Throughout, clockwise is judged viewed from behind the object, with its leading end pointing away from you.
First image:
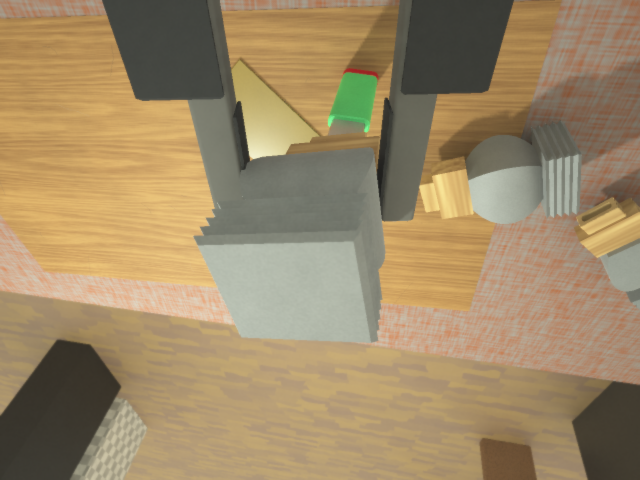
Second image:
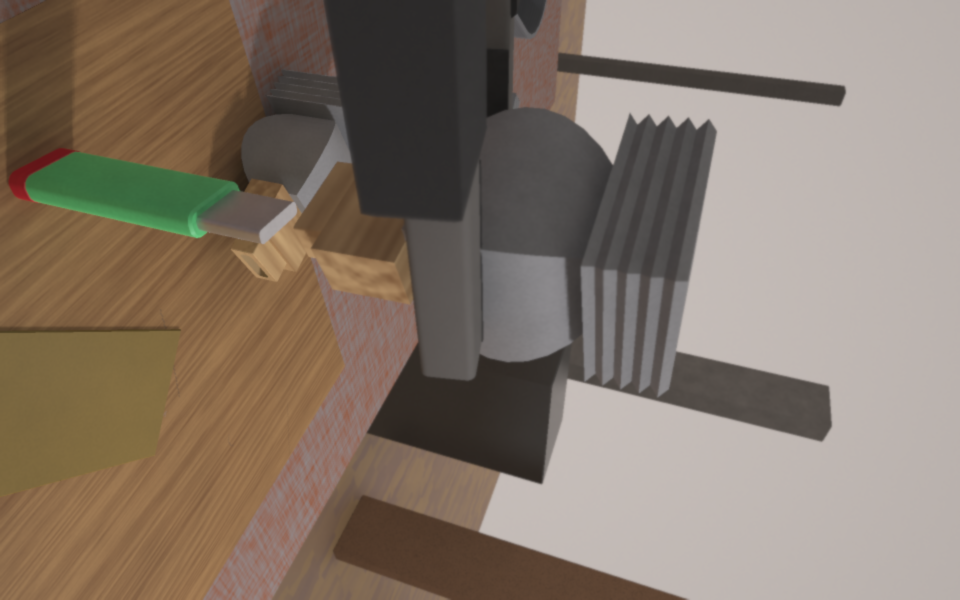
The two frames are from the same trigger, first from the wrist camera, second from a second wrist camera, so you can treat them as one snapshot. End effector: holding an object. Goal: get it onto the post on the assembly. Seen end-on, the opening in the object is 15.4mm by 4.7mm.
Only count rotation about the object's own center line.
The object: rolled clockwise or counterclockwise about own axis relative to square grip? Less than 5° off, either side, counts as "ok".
Counterclockwise

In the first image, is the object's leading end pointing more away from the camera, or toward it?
Away

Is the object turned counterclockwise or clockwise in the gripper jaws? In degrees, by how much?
Counterclockwise, 10°
